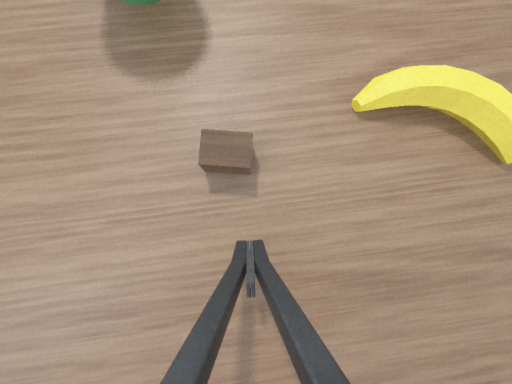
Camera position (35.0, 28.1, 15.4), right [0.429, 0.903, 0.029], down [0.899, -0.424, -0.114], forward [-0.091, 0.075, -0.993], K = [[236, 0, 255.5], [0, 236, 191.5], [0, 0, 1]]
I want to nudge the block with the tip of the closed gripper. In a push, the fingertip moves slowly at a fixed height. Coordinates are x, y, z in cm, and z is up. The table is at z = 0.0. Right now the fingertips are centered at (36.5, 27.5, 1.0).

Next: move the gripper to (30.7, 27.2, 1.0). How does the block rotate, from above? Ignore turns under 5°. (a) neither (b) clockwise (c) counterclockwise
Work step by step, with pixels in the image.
The push goes from (249, 246) to (206, 162).
In the image, it goes mostly up.
The center of mass is at (227, 153).
The push's line passes left of the center of mass.
Pushing up, left of the center of mass, turns it clockwise.
Answer: b
